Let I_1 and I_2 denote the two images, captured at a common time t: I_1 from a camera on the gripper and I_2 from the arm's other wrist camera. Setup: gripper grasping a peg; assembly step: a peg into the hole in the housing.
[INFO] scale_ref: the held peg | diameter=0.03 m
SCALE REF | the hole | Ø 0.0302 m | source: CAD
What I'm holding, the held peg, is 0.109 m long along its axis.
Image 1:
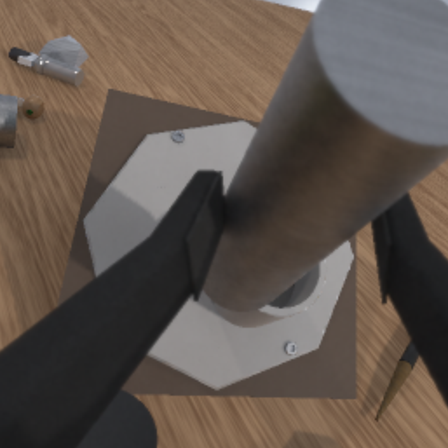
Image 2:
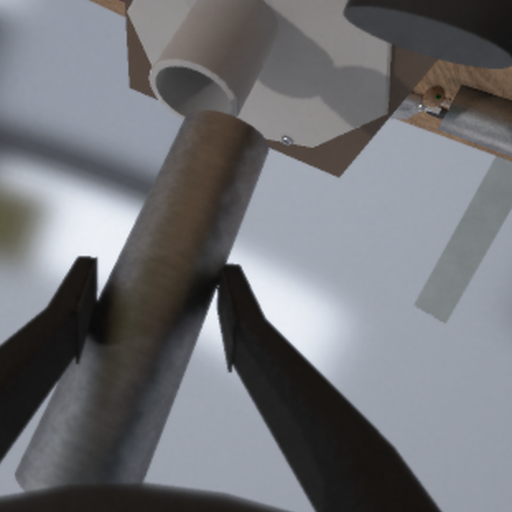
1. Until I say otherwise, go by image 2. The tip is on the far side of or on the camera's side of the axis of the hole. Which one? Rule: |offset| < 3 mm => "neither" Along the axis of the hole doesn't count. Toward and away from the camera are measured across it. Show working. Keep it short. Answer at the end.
Image 2: tip at (225, 137), hole at (192, 96)
Image 1: tip at (242, 264), hole at (281, 265)
Let g be the gap along the axis, d the offset away from image 2's camera, and s the offset to the right in image 2
s ≈ 16.8 mm
In image 2 it looks 6.2 mm out along the axis: 0.83 g + 0.55 d - 0.03 s = 6.2
In image 1 it looks -6.7 mm across the axis (down is positive): -0.71 d - 0.71 s = -6.7
Solving: g = 13.0 mm, d = -7.4 mm
=> camera's side

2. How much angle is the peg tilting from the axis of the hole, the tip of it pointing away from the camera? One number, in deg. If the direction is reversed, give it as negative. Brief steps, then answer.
Tip at (225, 137)
50 mm back along its center line: (165, 276)
If it were straight, that would be at (157, 269)
The difference has a component of 2.6 px away from the camera
At about 0.84 px/mm, that's 2.6 / 0.84 = 3.1 mm
Its tail end leans asin(3.1 / 50) = 4° that way, so its tip points towards the camera
=> -4

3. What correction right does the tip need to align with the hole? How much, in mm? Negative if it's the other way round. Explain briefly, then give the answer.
Tip at (225, 137), hole at (192, 96)
Gap along the axis ≈ 13.0 mm
Pushed straight in, it lands at (239, 108)
Its miss has a component of 47.3 px right
Scale that way ≈ 2.82 px/mm
Offset = 47.3 / 2.82 = 16.8 mm
=> -16.8

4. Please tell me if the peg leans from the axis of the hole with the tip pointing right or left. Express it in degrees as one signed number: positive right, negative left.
-4
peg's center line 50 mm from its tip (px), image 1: (289, 206)
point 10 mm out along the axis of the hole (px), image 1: (291, 259)
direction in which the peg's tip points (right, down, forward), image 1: [-0.35, 0.44, 0.82]
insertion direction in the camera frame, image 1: [-0.40, 0.37, 0.84]
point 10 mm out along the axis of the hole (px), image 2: (180, 117)
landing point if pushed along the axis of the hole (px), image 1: (232, 272)

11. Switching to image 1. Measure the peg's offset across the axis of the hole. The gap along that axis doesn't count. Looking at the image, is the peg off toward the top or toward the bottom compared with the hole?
It's off toward the bottom of the image.

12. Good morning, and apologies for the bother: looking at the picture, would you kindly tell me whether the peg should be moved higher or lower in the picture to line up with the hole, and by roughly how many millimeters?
Higher, by 4.1 mm

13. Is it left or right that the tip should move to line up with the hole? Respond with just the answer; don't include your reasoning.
right

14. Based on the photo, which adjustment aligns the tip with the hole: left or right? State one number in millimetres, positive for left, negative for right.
-17.8
